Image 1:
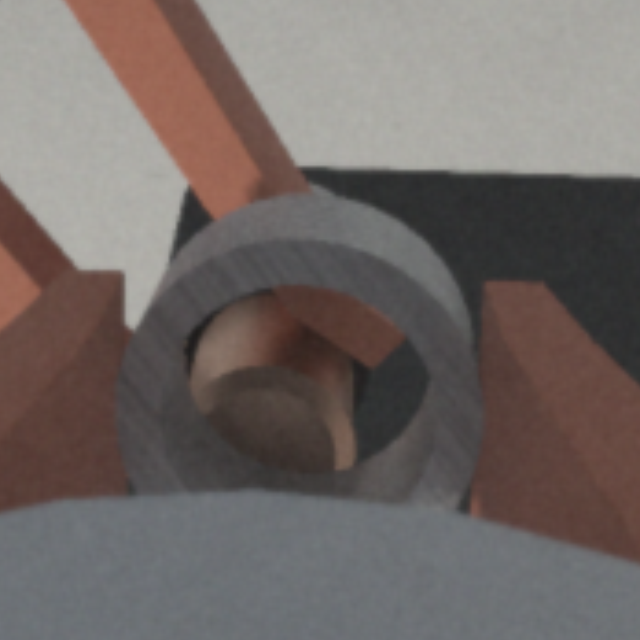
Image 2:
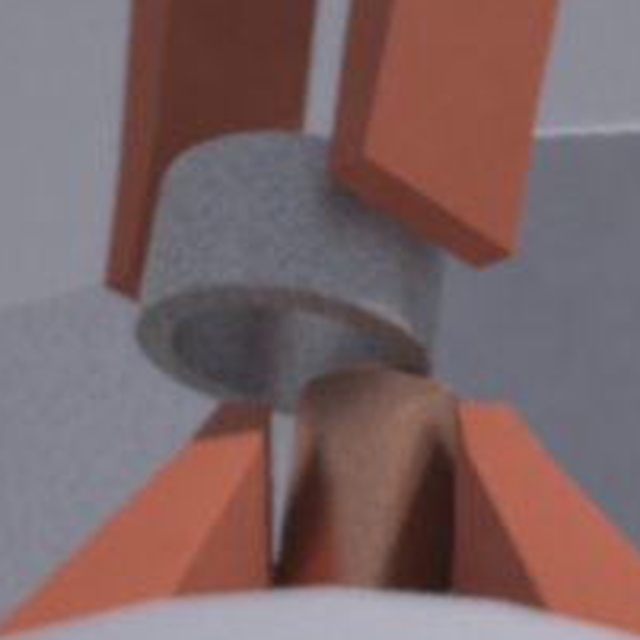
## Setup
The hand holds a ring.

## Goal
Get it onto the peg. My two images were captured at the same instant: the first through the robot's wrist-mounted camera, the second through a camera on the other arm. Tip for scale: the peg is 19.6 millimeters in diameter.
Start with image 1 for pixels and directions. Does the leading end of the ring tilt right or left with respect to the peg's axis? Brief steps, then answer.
Leading end at [308, 357]
10 mm back along its center line: [303, 388]
If it were straight, that would be at [306, 388]
The difference has a component of 3.4 px left
At about 10.17 px/mm, that's 3.4 / 10.17 = 0.3 mm
Its back end leans asin(0.3 / 10) = 2° that way, so its leading end points right
Answer: right
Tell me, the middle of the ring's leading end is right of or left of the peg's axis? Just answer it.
right
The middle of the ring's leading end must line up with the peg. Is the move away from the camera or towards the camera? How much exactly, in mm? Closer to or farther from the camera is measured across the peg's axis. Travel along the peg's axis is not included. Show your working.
Image 1: leading end at [308, 357], peg at [263, 458]
Image 2: leading end at [283, 358], peg at [382, 391]
Let g be the gap along the axis, d the offset away from image 1's camera, and s the offset to the right in image 1
s ≈ 3.8 mm
In image 1 it looks -10.9 mm out along the axis: 0.37 g + 0.93 d - 0.03 s = -10.9
In image 2 it looks 2.6 mm out along the axis: 0.9 g - 0.27 d - 0.33 s = 2.6
Solving: g = 0.7 mm, d = -11.9 mm
Answer: away, 11.9 mm
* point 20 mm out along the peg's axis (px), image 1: [254, 535]
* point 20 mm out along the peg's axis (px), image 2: [397, 245]
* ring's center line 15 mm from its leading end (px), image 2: [301, 244]
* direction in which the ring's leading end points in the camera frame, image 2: [-0.11, 0.93, -0.36]
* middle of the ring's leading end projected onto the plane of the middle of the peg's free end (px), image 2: [283, 364]
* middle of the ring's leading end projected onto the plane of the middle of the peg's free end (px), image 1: [308, 355]
